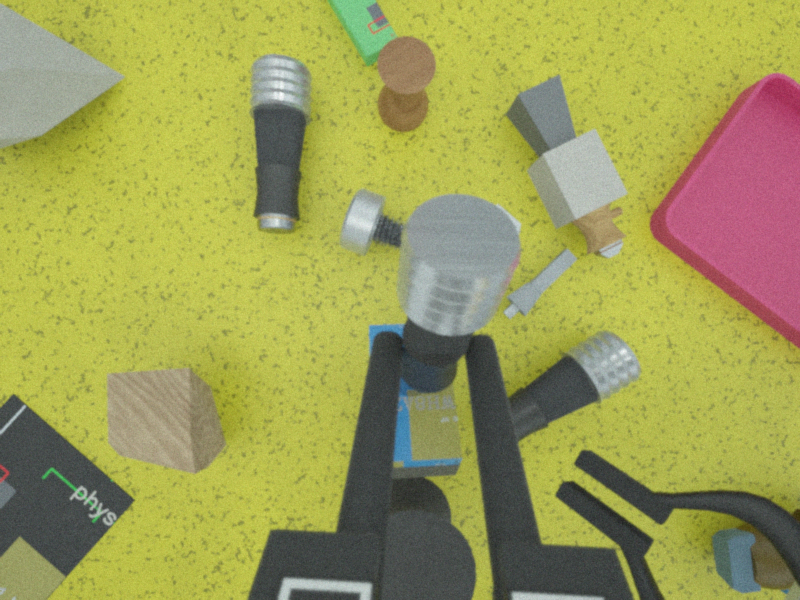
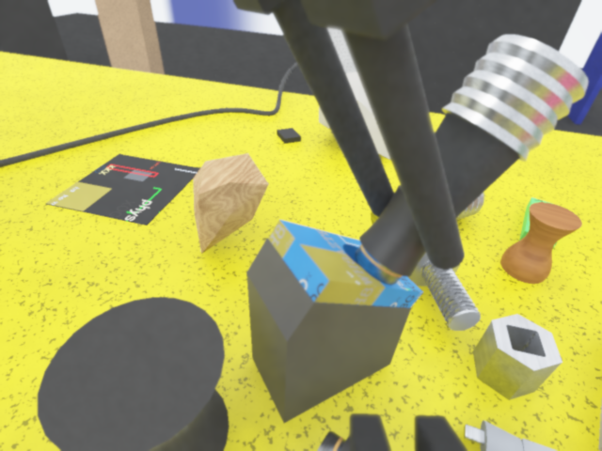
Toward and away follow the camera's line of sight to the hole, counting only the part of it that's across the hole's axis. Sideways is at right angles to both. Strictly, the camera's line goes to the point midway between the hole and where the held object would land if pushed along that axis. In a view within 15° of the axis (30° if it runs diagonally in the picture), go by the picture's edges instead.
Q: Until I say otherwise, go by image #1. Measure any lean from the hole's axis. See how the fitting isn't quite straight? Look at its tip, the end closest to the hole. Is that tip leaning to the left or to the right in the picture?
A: Left

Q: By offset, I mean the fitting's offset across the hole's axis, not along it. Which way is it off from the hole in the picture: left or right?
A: Right
